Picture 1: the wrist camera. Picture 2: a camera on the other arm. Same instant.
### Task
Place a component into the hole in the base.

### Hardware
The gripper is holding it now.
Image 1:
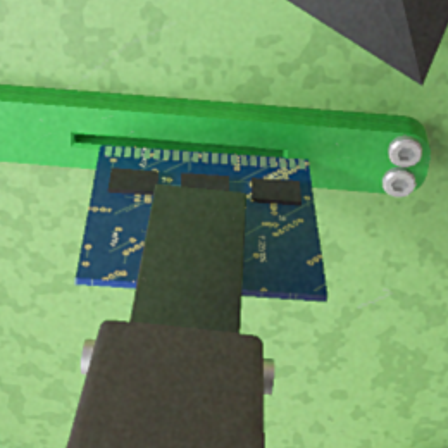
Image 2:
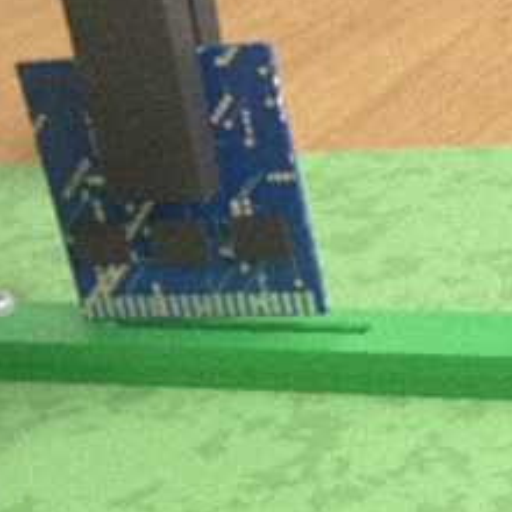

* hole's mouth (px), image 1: [178, 148]
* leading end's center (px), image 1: [203, 155]
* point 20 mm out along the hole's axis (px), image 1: [169, 202]
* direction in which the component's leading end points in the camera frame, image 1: [0.05, -0.54, 0.84]
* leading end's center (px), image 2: [204, 316]
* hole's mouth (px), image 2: [235, 325]
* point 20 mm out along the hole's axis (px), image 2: [213, 207]
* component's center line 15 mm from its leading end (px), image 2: [182, 228]
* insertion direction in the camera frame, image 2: [0.11, 0.92, 0.39]
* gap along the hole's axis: 1.3 mm
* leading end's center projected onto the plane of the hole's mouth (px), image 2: [205, 323]
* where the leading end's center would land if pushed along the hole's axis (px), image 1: [204, 151]
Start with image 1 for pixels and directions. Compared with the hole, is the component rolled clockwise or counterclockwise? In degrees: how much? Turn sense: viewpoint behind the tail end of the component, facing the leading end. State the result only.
clockwise, 1.0°
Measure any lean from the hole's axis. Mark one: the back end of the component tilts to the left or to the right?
right
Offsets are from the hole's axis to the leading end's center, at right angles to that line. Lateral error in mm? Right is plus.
5.5 mm
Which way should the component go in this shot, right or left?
It should go left.
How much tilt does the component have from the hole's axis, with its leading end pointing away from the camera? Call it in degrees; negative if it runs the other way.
0.3
